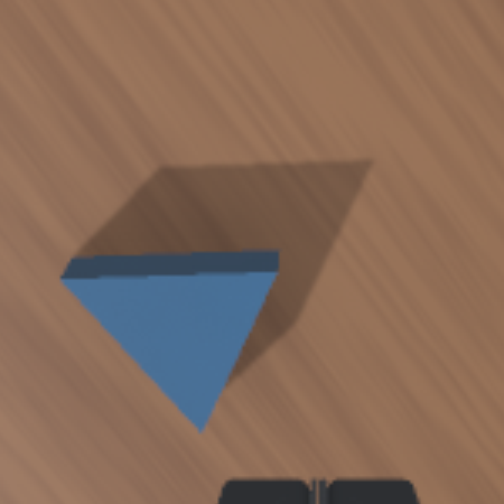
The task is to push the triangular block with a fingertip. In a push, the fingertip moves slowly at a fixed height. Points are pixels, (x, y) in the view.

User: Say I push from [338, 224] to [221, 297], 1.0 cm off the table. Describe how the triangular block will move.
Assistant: It slides along with almost no turn.
